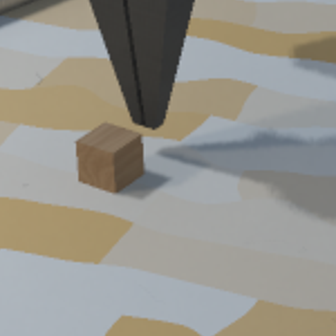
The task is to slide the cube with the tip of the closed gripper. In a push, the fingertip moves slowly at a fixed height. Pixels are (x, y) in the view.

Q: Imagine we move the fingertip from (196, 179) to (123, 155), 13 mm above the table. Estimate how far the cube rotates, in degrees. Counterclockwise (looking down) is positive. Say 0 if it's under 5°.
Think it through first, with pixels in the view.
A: In the view, it goes mostly left.
The center of mass is at (110, 157). Projected to the push's height, it's at (109, 151).
The push's line passes through the center of mass.
Pushing left, through the center of mass, slides it with almost no turn.
Answer: 0
